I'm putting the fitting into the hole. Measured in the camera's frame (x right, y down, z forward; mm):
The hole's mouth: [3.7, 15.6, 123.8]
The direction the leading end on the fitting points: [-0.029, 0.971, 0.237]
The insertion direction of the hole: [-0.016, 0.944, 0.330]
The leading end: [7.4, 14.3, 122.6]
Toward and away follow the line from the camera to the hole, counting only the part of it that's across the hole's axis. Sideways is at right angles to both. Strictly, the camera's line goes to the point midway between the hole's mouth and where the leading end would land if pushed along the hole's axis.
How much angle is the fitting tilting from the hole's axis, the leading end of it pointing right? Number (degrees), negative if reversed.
0

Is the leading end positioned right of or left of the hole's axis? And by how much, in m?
right, 0.0037 m

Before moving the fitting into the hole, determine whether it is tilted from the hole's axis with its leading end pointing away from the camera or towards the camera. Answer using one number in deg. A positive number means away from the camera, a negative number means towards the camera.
-6

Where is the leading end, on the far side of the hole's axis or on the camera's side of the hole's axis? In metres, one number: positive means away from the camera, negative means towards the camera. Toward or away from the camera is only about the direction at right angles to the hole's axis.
-0.0005
